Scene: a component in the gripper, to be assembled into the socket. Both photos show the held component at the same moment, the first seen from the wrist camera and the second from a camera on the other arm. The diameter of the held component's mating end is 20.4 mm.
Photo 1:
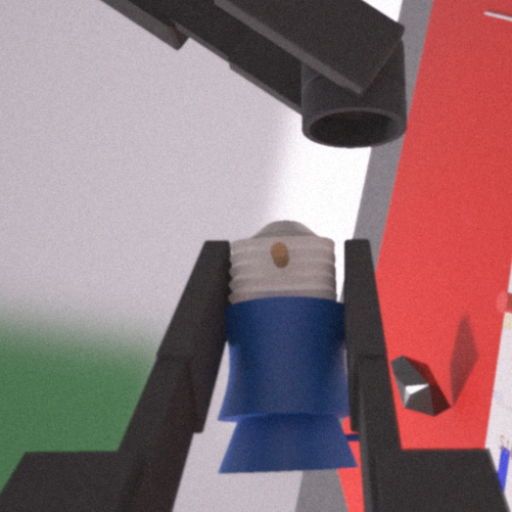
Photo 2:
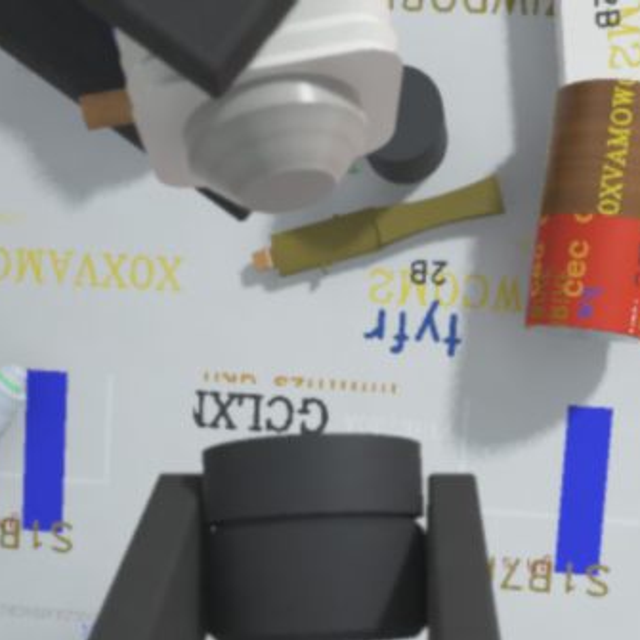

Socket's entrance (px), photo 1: [354, 130]
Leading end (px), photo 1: [285, 228]
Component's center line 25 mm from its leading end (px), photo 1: [287, 328]
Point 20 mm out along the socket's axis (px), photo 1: [355, 204]
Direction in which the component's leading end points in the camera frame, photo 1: [-0.04, -0.93, 0.37]
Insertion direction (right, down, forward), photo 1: [-0.01, -0.98, 0.20]
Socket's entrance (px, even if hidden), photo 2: [312, 450]
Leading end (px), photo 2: [288, 192]
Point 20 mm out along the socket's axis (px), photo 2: [305, 294]
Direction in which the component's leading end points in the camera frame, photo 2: [0.23, 0.97, -0.09]
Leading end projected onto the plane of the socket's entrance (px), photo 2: [298, 427]
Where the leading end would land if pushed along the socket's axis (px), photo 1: [286, 128]
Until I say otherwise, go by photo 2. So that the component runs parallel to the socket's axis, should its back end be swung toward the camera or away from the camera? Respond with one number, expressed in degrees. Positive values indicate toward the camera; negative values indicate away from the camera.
+2
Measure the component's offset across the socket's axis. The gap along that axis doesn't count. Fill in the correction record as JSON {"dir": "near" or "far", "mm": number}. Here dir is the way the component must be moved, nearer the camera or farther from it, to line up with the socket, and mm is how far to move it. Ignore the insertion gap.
{"dir": "far", "mm": 17.5}
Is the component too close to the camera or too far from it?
Too close
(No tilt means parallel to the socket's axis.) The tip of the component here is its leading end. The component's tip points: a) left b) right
b
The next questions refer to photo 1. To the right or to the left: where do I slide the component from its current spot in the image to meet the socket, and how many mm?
To the right, 17.5 mm
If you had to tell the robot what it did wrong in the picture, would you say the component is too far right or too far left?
I'd say it's too far left.
